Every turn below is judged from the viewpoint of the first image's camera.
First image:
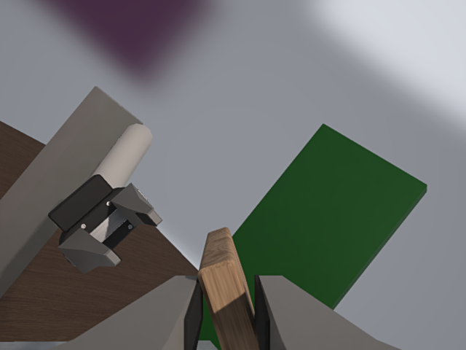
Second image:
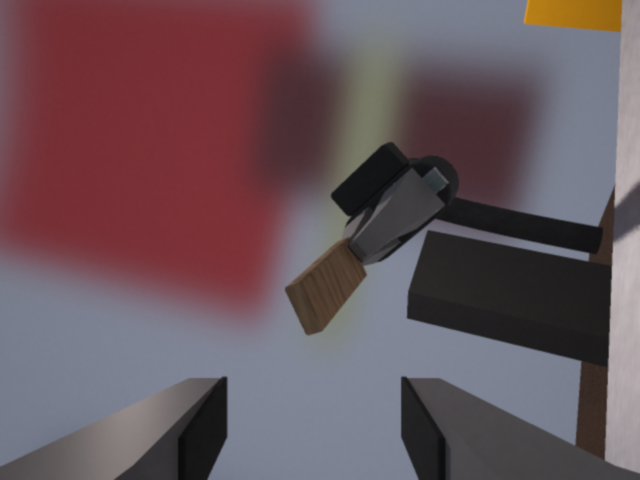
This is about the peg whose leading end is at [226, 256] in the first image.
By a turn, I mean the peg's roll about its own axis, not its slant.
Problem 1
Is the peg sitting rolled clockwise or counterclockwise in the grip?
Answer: counterclockwise
